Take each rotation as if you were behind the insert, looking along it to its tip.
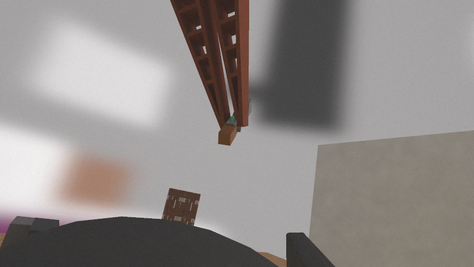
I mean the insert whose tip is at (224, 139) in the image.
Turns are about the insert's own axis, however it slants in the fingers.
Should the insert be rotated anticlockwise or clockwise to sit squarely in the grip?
Clockwise
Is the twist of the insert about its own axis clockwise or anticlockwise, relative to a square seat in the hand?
Anticlockwise
